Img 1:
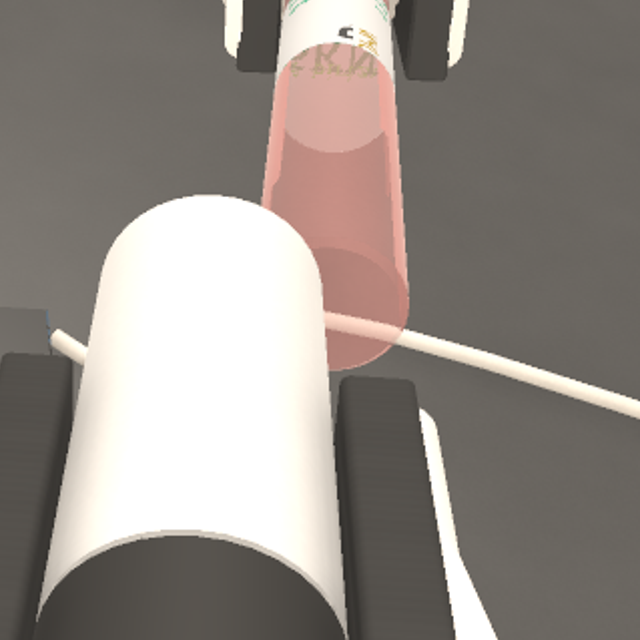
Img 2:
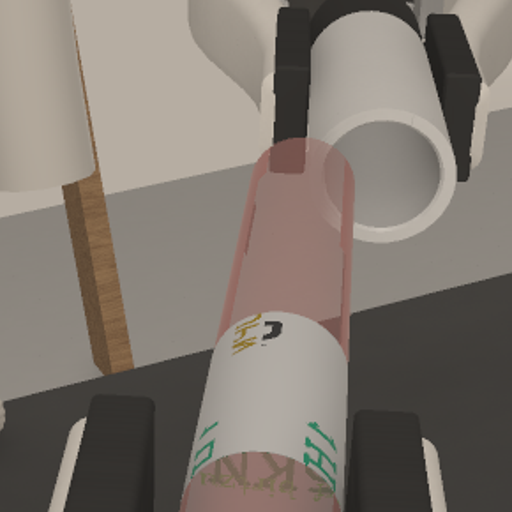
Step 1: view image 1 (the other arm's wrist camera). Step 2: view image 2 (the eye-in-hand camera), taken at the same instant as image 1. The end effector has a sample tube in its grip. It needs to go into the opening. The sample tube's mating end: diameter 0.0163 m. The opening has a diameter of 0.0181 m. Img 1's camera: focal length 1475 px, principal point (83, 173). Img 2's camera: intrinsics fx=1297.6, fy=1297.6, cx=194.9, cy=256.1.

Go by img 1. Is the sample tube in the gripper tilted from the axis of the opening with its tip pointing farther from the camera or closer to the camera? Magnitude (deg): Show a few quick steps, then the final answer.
Tip at (328, 309)
50 mm back along its center line: (333, 114)
If it were straight, that would be at (313, 112)
The difference has a component of 1.6 px farther from the camera
At about 6.82 px/mm, that's 1.6 / 6.82 = 0.2 mm
Its rear end leans asin(0.2 / 50) = 0° that way
Answer: 0°

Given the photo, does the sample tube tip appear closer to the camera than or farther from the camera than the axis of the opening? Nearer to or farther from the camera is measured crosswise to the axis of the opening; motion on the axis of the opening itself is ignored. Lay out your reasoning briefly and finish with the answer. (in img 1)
Img 1: tip at (328, 309), opening at (210, 293)
Img 2: tip at (302, 183), opening at (382, 177)
Let g be the gap along the axis, d the offset away from img 1's camera, and s the offset to the right in img 1
s ≈ 12.2 mm
In img 1 it looks -0.9 mm out along the axis: 0.52 g - 0.85 d + 0.07 s = -0.9
In img 2 it looks -0.9 mm out along the axis: 0.41 g + 0.87 d - 0.26 s = -0.9
Solving: g = 0.5 mm, d = 2.4 mm
Answer: Farther

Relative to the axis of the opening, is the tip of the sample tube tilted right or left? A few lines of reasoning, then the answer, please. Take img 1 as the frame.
Tip at (328, 309)
50 mm back along its center line: (333, 114)
If it were straight, that would be at (313, 112)
The difference has a component of 20.6 px right
At about 7.57 px/mm, that's 20.6 / 7.57 = 2.7 mm
Its rear end leans asin(2.7 / 50) = 3° that way, so its tip points left
Answer: Left
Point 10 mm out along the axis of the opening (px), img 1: (212, 246)
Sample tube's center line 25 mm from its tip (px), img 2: (293, 255)
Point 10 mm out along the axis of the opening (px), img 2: (386, 204)
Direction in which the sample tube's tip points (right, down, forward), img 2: [0.12, -0.46, 0.88]
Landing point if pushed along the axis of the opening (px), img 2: (302, 181)
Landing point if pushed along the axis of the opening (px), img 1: (329, 312)

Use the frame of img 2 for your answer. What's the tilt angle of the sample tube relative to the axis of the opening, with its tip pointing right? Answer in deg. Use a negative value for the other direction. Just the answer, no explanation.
3

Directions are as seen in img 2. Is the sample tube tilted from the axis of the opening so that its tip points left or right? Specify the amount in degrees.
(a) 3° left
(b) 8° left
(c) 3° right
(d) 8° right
c
